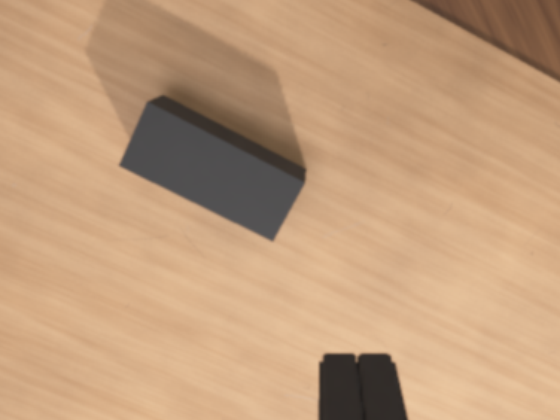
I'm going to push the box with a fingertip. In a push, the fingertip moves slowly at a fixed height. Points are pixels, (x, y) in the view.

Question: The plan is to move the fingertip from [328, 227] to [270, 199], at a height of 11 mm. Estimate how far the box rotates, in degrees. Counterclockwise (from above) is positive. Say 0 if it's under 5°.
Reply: 0
